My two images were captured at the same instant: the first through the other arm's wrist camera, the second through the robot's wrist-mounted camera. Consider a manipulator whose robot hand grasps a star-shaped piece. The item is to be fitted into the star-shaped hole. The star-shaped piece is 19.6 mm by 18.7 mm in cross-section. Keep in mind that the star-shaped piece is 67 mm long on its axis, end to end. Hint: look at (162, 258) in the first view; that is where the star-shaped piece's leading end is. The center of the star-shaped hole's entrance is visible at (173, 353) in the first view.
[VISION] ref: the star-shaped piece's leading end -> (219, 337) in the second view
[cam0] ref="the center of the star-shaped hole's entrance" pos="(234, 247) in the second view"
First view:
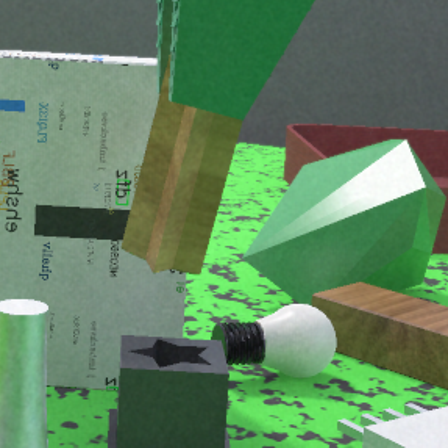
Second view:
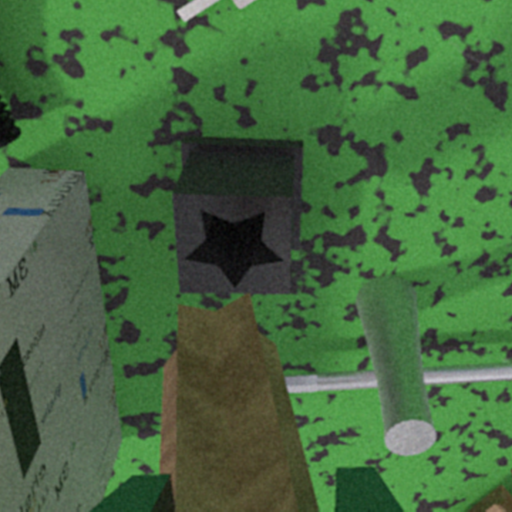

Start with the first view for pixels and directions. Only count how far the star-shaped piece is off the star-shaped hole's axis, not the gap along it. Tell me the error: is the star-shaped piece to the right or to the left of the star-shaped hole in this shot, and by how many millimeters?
To the left, 4 millimeters
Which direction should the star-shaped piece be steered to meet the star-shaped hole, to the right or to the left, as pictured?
It should be steered to the right.
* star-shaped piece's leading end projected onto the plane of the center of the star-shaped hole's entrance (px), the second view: (233, 261)
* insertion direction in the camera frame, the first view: [-0.05, 0.99, 0.10]
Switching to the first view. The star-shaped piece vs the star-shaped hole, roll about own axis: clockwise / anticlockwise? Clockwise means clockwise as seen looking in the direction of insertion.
anticlockwise
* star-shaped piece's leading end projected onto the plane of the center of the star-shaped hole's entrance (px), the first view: (157, 352)
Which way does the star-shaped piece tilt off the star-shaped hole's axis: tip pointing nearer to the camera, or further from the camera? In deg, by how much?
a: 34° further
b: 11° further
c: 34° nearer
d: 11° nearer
b
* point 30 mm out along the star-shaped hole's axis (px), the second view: (213, 351)
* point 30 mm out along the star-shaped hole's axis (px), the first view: (180, 229)
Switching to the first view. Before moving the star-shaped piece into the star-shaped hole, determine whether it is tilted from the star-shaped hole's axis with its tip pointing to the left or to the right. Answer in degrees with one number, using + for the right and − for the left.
-11
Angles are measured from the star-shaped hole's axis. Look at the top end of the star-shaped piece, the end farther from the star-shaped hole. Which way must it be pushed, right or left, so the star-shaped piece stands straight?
Left
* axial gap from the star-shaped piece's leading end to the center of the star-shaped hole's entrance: 23 mm
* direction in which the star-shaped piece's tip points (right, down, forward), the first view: [-0.22, 0.93, 0.29]
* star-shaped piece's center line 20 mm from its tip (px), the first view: (183, 182)
